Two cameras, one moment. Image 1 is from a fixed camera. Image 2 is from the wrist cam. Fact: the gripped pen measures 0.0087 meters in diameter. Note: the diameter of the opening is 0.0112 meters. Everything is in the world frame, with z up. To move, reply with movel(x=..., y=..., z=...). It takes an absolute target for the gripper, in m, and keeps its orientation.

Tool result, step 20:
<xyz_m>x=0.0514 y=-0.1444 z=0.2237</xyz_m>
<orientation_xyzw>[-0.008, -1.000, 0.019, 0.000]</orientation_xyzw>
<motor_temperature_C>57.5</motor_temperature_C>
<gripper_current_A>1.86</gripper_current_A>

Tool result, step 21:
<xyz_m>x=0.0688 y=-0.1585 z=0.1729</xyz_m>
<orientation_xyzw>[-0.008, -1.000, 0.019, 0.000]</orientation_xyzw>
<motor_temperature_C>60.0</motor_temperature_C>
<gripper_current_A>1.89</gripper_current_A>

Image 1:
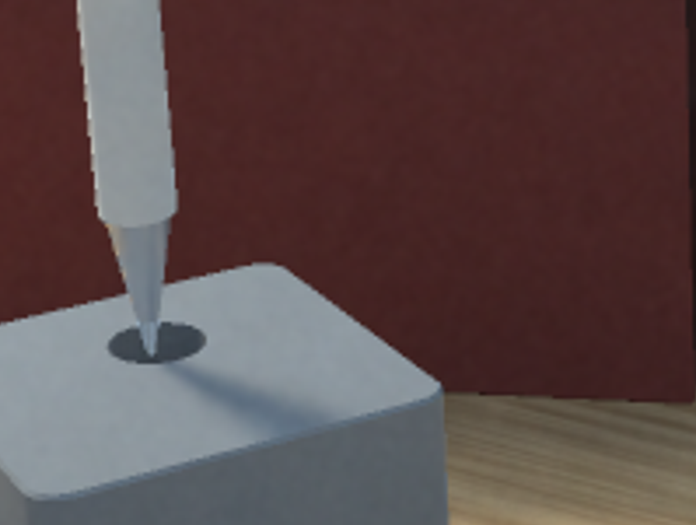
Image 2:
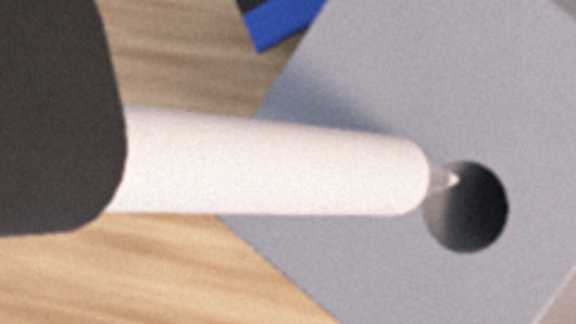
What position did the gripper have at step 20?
x=0.0514 y=-0.1444 z=0.2237

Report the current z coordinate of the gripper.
0.1729

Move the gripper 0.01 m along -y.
movel(x=0.0688, y=-0.1685, z=0.1729)

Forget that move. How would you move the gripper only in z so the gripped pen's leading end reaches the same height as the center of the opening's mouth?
movel(x=0.0688, y=-0.1585, z=0.1725)
